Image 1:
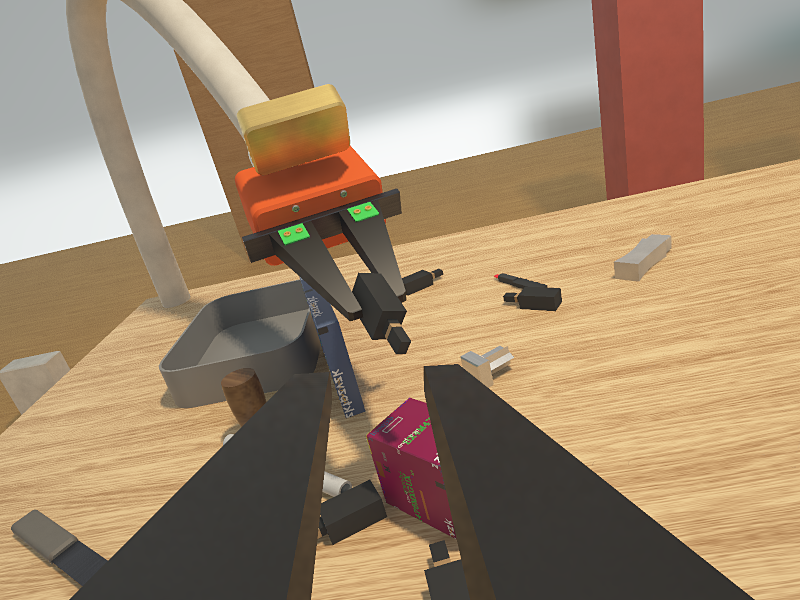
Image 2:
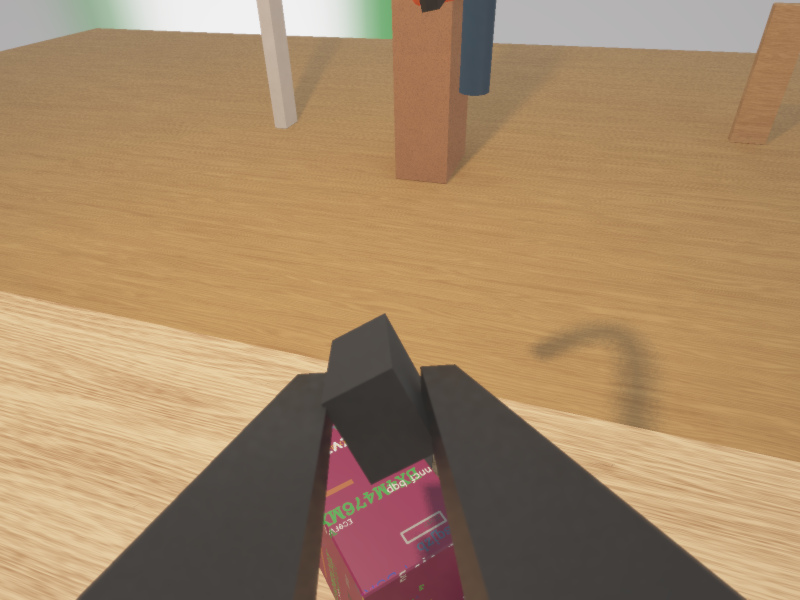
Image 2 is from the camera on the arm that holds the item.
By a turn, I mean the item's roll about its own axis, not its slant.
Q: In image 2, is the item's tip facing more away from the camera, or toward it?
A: away
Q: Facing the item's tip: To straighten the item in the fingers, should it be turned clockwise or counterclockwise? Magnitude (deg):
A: counterclockwise, 25.1°
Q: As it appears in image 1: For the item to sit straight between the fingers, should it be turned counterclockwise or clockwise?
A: counterclockwise
